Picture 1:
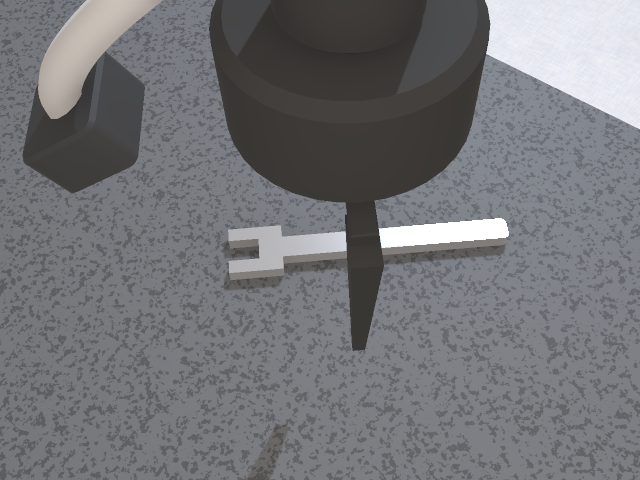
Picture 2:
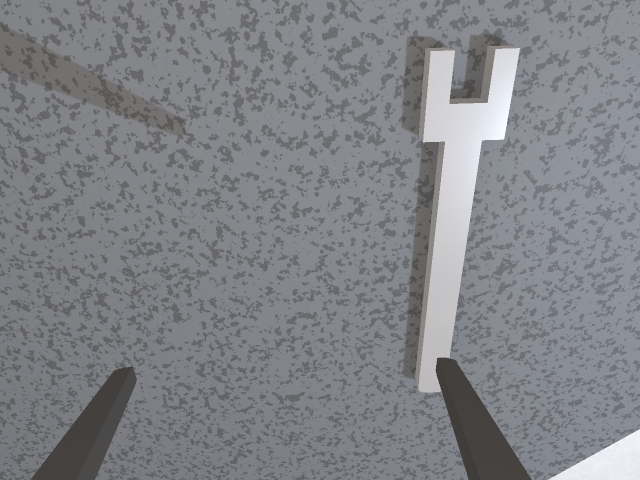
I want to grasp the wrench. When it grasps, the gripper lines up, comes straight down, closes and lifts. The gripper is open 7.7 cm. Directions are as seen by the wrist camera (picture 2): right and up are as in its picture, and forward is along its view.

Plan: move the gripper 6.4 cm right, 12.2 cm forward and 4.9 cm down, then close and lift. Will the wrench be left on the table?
Yes.

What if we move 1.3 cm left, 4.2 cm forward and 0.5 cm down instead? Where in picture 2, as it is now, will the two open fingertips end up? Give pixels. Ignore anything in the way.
(146, 351) and (367, 345)

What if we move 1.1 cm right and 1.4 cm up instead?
(176, 317) and (477, 307)

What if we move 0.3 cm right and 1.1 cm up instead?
(145, 330) and (446, 321)

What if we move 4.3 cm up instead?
(135, 204) and (436, 195)
